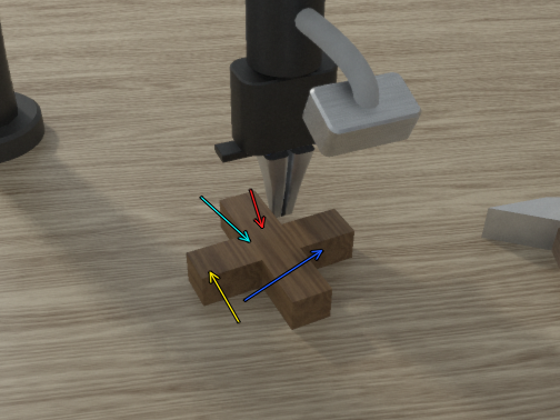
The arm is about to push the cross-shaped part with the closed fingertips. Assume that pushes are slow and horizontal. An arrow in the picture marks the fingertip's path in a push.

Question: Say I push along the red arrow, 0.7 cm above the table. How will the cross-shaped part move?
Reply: It slides along with almost no turn.
